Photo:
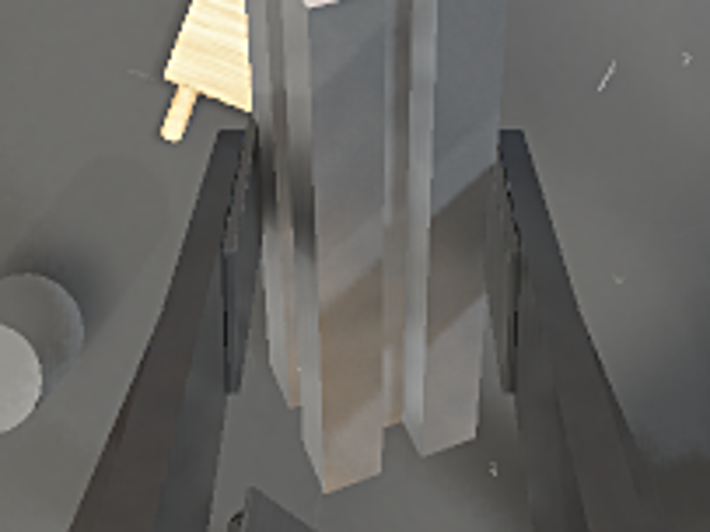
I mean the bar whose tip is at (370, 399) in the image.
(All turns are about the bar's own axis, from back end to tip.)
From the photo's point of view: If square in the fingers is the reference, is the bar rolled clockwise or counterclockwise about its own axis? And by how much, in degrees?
22 degrees counterclockwise
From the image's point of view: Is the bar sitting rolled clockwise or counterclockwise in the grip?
Counterclockwise
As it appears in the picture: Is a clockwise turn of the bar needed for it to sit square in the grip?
Yes
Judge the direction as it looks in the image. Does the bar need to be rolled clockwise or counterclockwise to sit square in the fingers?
Clockwise
